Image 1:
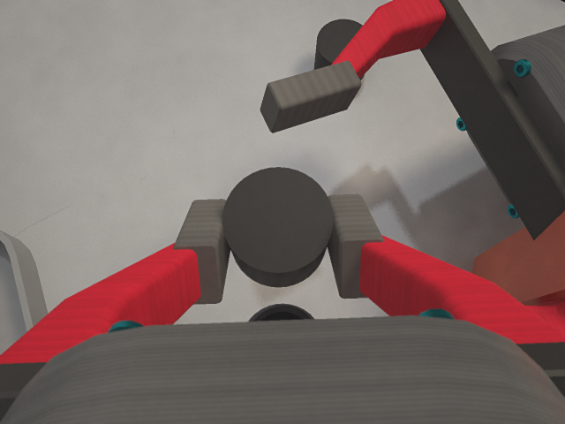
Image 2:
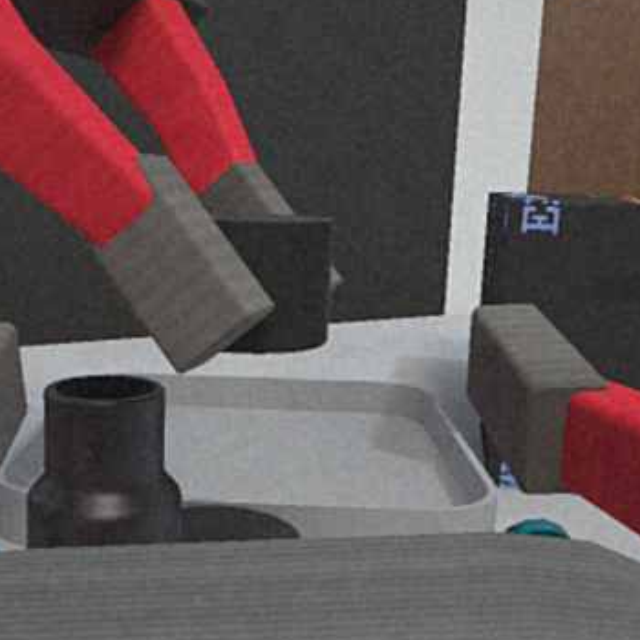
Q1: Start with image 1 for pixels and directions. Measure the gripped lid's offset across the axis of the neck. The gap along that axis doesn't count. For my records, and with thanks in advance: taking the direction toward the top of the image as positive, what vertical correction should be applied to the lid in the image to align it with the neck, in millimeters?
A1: -24.9 mm

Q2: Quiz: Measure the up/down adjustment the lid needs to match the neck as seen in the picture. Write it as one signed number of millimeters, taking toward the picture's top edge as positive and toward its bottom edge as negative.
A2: -24.9 mm

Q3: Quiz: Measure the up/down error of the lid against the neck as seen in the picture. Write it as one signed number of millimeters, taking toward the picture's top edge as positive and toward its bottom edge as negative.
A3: +24.9 mm

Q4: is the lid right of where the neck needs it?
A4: no

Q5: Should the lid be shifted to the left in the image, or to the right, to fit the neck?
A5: It should be shifted to the right.

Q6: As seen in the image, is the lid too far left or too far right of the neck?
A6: Too far left
